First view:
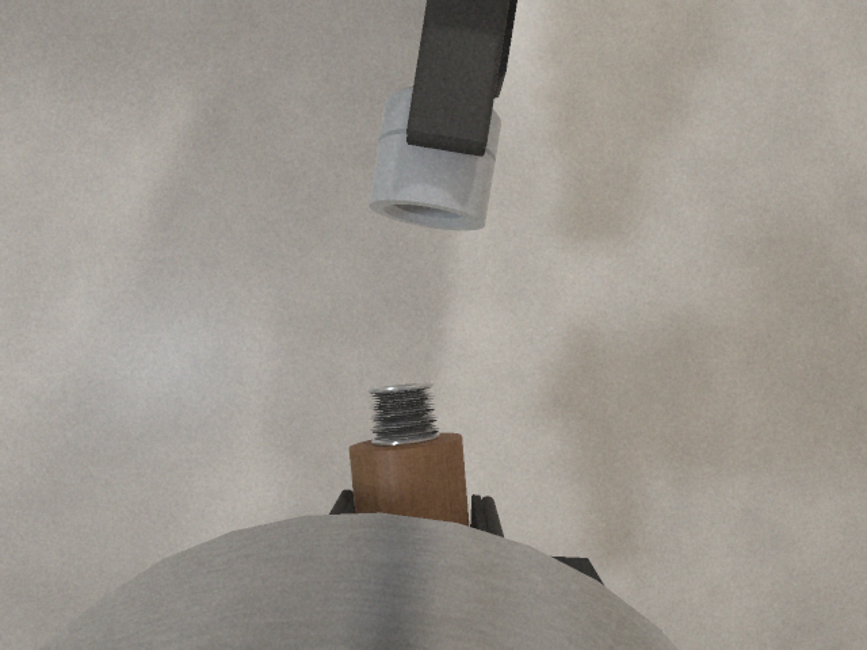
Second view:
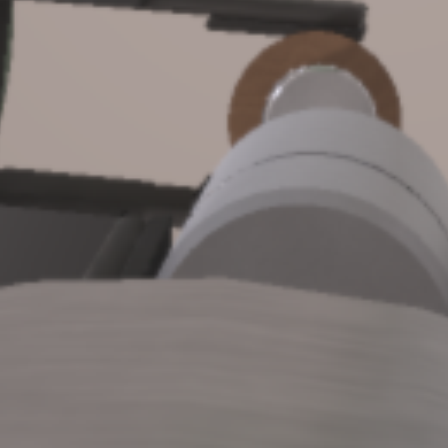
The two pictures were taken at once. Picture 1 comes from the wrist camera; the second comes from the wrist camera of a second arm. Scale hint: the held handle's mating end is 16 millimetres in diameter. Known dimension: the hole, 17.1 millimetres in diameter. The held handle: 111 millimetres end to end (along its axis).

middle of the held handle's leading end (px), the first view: [401, 384]
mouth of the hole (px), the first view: [427, 216]
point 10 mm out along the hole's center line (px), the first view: [420, 259]
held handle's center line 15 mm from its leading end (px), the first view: [406, 450]
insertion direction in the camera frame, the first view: [0.16, -0.99, -0.05]
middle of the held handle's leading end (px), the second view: [321, 124]
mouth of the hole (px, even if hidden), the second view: [328, 241]
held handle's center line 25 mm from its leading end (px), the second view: [310, 117]
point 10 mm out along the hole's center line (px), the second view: [336, 205]
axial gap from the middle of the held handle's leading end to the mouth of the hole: 39.3 mm
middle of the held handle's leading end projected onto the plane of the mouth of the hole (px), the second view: [285, 239]
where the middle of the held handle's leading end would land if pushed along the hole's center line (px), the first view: [427, 212]

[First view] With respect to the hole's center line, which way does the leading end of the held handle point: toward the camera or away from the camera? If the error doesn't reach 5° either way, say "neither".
away

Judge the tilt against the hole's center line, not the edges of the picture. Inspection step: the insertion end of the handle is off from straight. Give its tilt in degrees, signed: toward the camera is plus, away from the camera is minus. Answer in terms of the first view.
-9.3°

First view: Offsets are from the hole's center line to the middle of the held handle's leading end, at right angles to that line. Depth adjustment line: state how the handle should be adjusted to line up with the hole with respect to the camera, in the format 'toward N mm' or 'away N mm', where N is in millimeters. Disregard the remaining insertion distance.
away 4.4 mm

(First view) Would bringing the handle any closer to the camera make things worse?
Yes
